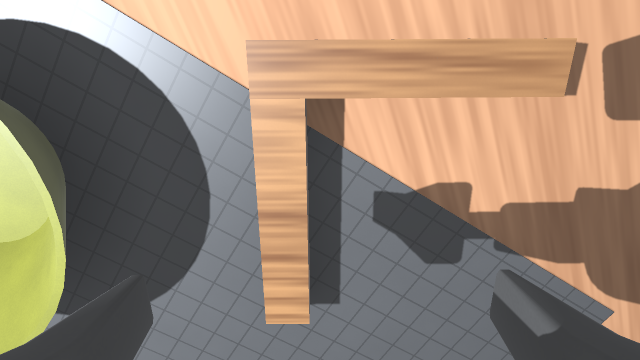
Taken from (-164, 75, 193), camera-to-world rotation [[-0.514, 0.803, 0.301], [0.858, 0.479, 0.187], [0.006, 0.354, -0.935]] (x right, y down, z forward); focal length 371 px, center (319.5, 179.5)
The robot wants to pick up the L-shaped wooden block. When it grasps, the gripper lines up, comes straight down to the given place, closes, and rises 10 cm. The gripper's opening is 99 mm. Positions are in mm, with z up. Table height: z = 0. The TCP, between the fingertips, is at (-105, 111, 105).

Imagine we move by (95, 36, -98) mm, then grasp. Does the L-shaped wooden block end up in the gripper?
No.

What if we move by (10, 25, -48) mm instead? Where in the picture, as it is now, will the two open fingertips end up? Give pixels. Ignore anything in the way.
(242, 266) and (472, 263)

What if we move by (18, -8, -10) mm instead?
(119, 307) and (424, 302)

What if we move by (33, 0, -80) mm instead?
(190, 243) and (382, 240)

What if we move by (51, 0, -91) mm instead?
(184, 256) and (361, 254)
